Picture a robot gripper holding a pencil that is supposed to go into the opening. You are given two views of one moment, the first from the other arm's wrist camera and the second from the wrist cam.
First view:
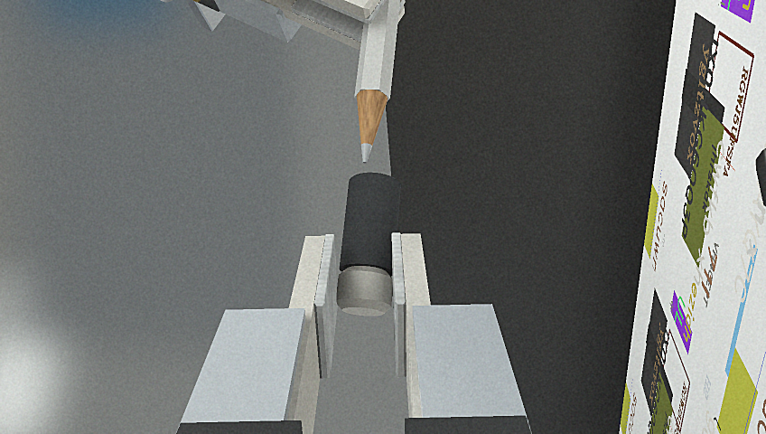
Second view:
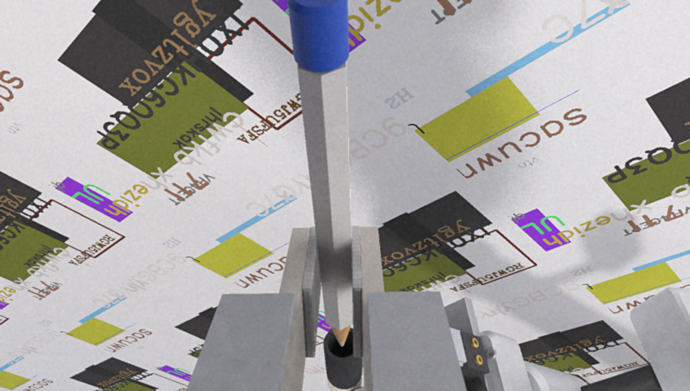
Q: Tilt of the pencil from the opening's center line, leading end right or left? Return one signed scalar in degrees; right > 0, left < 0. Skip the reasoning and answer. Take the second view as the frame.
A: 0
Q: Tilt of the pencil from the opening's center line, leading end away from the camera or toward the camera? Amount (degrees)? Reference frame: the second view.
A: toward, 1 deg
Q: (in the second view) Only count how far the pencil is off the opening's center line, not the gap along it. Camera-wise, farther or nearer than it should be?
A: Nearer
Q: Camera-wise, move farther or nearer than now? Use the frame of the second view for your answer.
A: Farther
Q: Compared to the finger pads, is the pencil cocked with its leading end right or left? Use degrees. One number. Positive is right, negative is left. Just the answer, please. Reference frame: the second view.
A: 0
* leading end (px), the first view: [364, 162]
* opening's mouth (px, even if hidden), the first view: [375, 182]
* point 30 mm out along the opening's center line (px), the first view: [384, 82]
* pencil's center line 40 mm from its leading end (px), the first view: [379, 35]
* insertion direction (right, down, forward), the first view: [-0.08, 0.94, -0.34]
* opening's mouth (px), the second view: [342, 343]
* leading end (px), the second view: [342, 344]
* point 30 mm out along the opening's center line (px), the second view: [340, 298]
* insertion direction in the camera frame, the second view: [0.02, 0.65, 0.76]
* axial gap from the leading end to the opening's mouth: 5.7 mm
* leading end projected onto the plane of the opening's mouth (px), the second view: [342, 352]
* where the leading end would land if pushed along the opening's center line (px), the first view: [362, 182]
